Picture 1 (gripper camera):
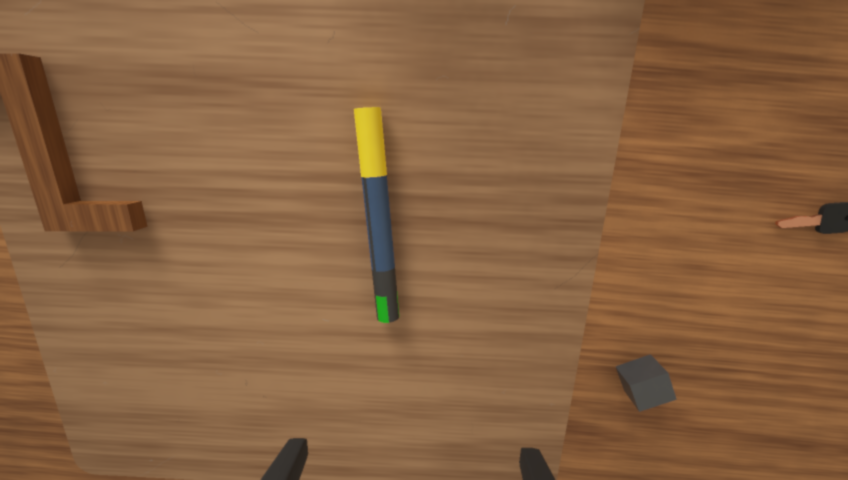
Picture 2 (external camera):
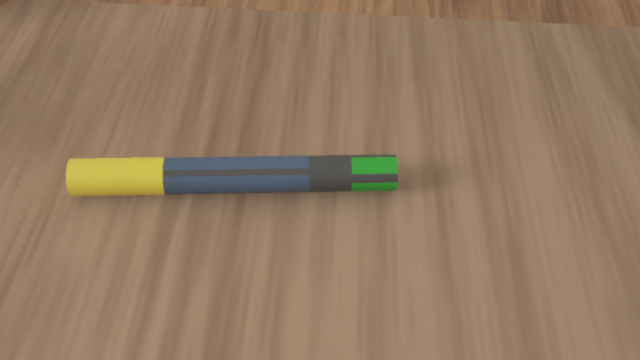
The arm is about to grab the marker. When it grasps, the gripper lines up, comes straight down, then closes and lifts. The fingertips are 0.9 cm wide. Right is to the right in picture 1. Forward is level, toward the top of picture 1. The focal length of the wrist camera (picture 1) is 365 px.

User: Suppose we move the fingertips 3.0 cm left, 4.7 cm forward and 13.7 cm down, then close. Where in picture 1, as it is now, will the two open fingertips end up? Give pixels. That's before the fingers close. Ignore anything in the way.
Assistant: (325, 214) and (431, 217)

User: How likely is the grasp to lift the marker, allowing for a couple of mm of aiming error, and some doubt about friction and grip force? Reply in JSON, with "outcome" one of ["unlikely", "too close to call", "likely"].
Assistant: {"outcome": "likely"}

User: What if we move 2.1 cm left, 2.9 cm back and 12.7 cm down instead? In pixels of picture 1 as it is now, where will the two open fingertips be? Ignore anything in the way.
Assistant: (343, 325) and (444, 329)

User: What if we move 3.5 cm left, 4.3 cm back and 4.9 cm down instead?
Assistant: (278, 431) and (419, 437)

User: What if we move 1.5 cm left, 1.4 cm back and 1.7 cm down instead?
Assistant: (287, 437) and (468, 445)

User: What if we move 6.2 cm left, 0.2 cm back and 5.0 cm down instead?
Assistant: (213, 358) and (362, 364)

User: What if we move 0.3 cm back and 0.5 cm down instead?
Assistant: (313, 440) and (516, 449)
